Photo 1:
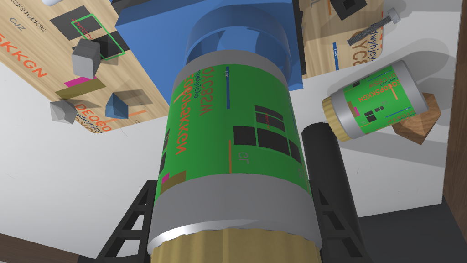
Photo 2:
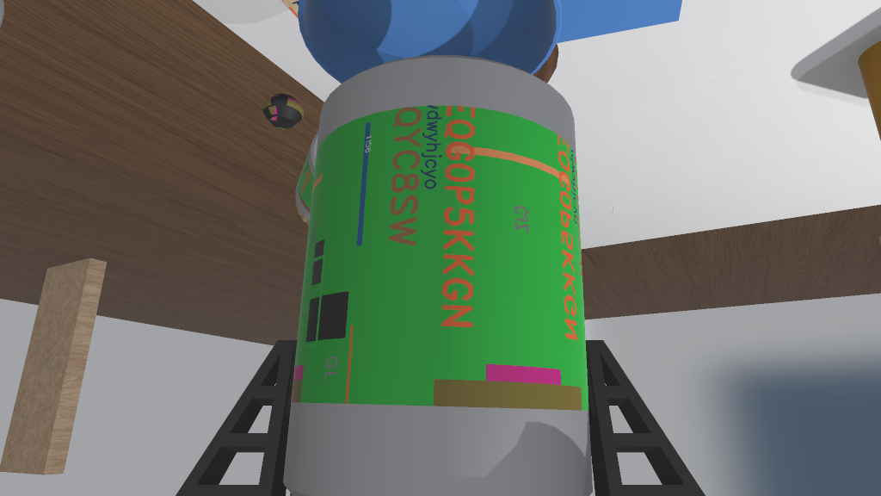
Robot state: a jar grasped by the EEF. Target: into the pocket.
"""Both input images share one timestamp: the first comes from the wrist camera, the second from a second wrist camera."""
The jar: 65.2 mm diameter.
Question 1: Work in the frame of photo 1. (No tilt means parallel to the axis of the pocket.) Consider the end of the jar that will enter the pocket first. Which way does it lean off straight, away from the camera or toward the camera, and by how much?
Away from the camera, 2°

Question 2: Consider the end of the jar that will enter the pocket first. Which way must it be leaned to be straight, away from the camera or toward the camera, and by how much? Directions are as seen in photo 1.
Toward the camera, 2°

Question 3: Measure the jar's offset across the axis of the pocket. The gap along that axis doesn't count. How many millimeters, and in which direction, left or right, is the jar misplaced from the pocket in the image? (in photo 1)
4 mm, left

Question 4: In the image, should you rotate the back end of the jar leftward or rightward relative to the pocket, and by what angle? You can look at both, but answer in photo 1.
Leftward, 2°

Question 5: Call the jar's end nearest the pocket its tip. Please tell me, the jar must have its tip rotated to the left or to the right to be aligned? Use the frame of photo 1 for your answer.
To the right.

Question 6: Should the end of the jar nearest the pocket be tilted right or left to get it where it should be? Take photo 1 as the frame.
right

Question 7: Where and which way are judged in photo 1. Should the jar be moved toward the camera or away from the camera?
away from the camera
